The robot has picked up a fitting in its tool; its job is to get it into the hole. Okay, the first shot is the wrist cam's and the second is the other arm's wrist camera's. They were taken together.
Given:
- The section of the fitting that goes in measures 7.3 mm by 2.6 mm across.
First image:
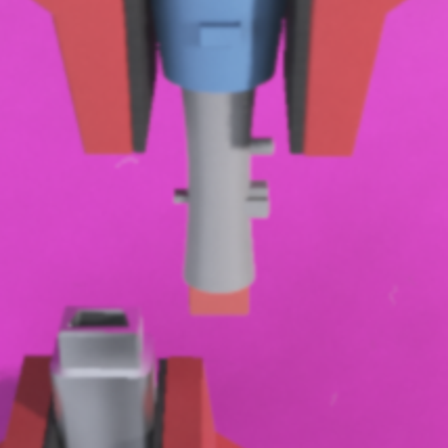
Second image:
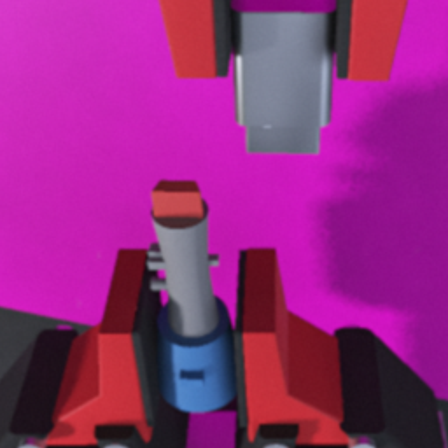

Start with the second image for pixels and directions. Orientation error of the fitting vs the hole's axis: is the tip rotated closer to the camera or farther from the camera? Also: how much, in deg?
5 deg closer

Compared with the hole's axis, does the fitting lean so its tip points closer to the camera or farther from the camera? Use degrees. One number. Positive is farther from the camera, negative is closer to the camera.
-5

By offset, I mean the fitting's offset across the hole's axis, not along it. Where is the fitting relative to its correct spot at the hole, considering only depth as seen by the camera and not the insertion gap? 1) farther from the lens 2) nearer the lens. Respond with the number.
2

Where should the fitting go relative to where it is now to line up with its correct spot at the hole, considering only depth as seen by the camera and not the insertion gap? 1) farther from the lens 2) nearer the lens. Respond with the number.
1
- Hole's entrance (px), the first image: [100, 318]
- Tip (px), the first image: [218, 309]
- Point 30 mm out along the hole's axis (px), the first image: [84, 123]
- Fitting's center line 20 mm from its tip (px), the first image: [218, 168]
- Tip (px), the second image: [176, 186]
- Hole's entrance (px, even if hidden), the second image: [283, 143]
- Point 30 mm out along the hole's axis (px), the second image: [282, 285]
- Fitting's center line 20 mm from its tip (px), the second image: [187, 272]
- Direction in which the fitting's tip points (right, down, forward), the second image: [-0.01, -0.79, -0.62]
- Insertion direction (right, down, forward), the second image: [0.00, -0.83, -0.55]
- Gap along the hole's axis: 5 mm
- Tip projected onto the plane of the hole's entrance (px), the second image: [174, 157]
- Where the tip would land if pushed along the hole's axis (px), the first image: [218, 340]

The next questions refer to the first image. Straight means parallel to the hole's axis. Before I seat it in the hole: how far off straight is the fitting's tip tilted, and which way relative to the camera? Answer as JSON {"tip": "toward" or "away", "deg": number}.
{"tip": "toward", "deg": 5}

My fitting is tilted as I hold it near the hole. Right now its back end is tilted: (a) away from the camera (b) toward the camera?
a
